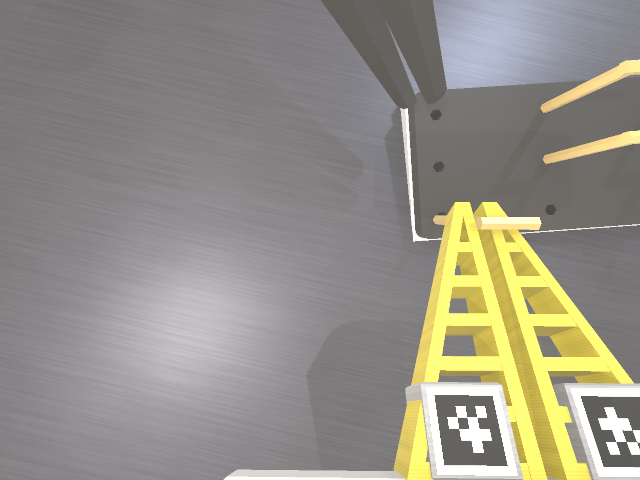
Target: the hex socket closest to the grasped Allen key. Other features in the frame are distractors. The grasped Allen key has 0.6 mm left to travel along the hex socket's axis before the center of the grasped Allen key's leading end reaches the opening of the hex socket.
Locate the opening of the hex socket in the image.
(441, 217)
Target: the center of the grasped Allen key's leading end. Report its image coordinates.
(437, 219)
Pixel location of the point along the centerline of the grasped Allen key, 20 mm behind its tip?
(458, 221)
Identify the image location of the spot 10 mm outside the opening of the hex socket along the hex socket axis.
(452, 217)
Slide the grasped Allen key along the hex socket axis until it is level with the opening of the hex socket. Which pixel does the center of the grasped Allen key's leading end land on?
(437, 219)
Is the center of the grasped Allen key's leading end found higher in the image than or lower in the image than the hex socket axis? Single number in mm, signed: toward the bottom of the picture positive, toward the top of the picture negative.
+0.8
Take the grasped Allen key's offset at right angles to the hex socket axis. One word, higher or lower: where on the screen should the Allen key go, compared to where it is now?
higher
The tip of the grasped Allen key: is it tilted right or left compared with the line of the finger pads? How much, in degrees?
0.0°
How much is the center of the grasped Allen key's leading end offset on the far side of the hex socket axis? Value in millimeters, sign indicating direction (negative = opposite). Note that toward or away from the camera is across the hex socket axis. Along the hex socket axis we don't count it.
-1.9
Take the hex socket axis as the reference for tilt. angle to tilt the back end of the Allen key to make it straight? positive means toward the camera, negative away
-1.8°
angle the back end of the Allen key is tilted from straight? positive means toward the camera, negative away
+1.8°
